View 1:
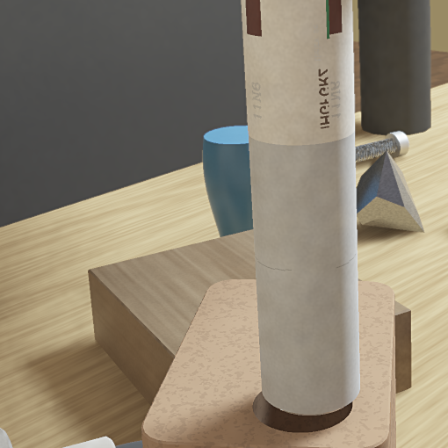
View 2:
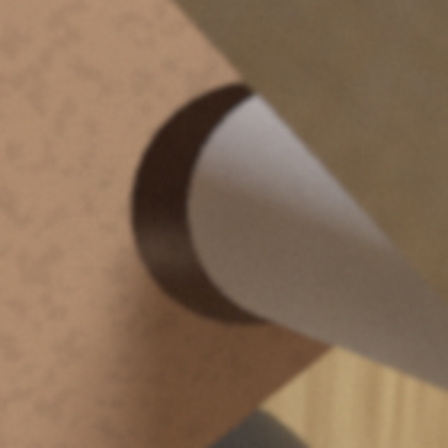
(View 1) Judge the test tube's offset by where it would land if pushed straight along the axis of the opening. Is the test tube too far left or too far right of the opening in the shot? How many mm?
Right, 1.9 mm
